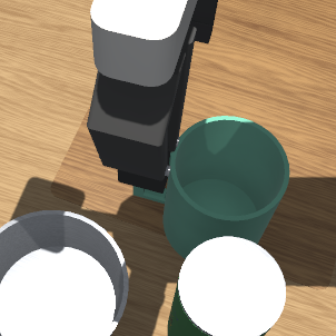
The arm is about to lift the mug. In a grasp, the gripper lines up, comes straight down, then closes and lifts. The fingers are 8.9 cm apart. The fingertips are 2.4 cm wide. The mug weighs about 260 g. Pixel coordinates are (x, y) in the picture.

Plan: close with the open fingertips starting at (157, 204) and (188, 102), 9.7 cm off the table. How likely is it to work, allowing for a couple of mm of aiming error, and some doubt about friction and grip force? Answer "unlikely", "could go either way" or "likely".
unlikely
